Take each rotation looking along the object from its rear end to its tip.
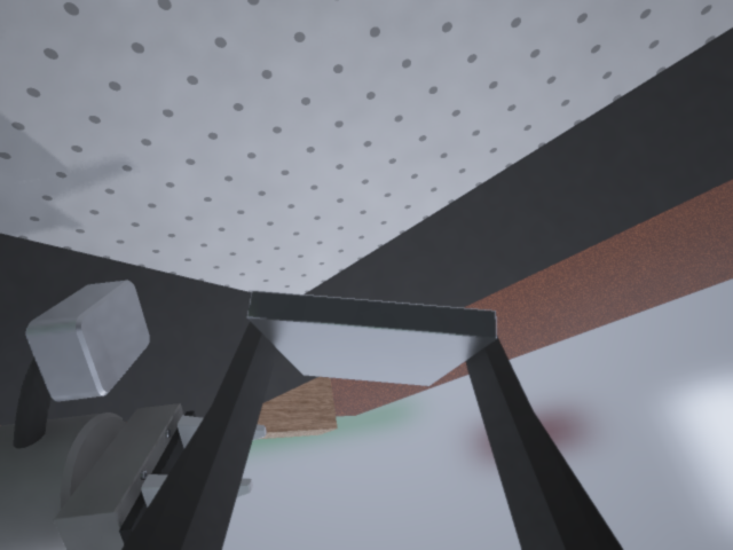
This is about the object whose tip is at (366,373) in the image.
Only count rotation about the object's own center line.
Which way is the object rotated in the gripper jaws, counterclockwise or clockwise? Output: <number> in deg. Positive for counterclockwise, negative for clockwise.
-5
